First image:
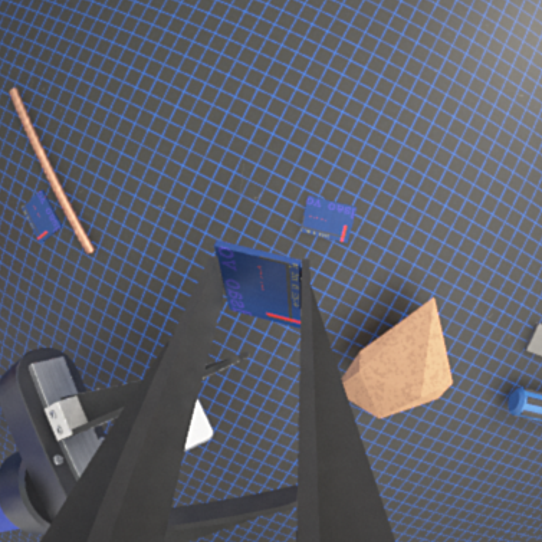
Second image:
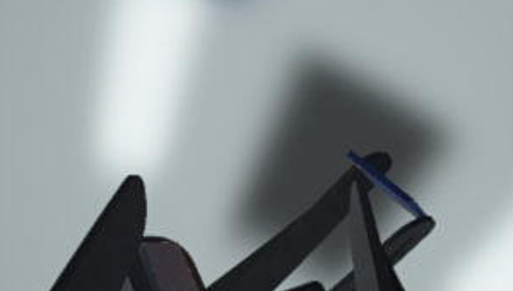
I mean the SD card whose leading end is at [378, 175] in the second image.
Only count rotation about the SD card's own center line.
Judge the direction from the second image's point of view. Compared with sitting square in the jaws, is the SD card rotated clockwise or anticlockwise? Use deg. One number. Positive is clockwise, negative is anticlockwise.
-16

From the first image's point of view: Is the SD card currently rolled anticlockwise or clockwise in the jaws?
clockwise

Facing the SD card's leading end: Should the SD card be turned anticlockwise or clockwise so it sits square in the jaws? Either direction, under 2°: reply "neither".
clockwise

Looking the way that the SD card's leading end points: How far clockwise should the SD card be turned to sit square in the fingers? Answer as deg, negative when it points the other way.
-16
